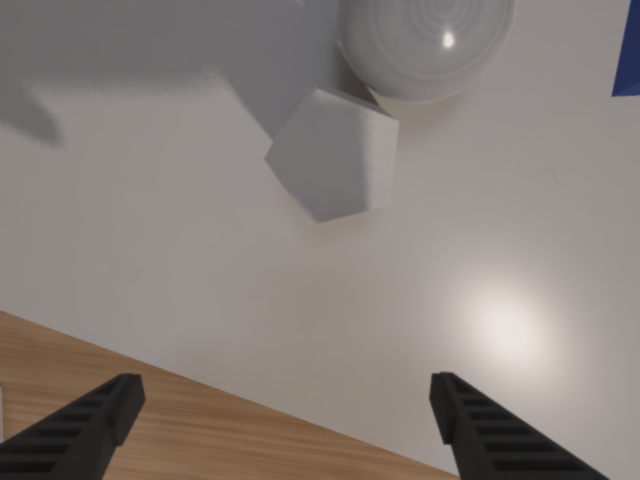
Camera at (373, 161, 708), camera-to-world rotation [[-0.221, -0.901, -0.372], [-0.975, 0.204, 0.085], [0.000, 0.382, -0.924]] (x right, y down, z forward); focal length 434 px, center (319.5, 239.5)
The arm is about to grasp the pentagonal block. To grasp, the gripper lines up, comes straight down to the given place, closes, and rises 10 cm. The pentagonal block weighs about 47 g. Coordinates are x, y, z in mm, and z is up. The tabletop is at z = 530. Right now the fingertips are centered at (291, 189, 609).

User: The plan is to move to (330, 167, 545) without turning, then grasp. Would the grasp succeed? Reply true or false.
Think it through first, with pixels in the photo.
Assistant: Open fingertips: (223, 184) and (437, 183)
Their height above the table: 15 mm
Way in: clear.
The fingers overlap it by 29 mm from their tips.
Width at the pads: 32 mm
Once gripped, the pads press on it about 20° from head-on.
Weight: about 47 g
Center of mass: (333, 148), 15 mm horizontally from the middle of where it's gripped
The pads can hold that.
Answer: true
